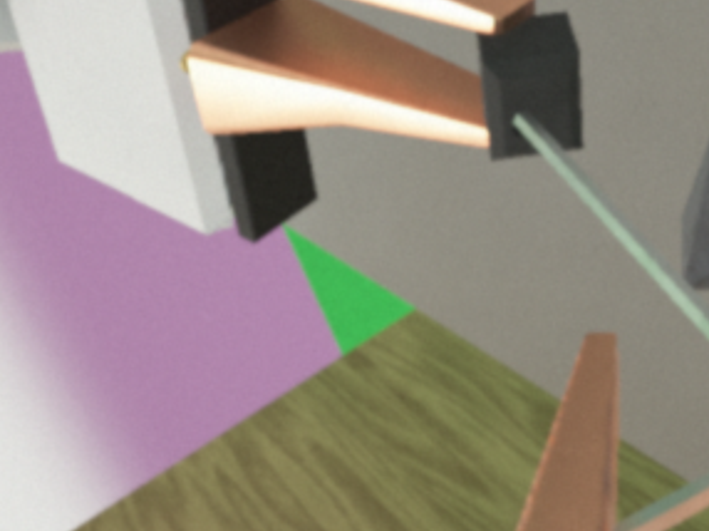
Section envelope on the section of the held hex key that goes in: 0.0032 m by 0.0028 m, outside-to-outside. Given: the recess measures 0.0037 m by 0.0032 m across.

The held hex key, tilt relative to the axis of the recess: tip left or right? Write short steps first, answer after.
Tip at (522,118)
50 mm back along its center line: (692,304)
If it were straight, that would be at (569,342)
The difference has a component of 130.3 px right
At about 8.0 px/mm, that's 130.3 / 8.0 = 16.3 mm
Its back end leans asin(16.3 / 50) = 19° that way, so its tip points left
=> left

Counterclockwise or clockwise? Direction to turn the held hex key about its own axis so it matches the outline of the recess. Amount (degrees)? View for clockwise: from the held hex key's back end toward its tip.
Hard to tell from this view: probably between 29° clockwise and 7° counterclockwise. A closer look or another angle would help.

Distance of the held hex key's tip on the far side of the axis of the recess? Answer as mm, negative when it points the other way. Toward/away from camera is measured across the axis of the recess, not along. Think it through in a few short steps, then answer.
Tip at (522,118), recess at (523,128)
Gap along the axis ≈ 1.4 mm
Pushed straight in, it lands at (521,114)
Its miss has a component of 14.6 px to the near side
Scale that way ≈ 5.08 px/mm
Offset = 14.6 / 5.08 = 2.9 mm
=> -2.9
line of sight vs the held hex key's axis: 40°
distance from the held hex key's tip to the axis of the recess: 2.9 mm
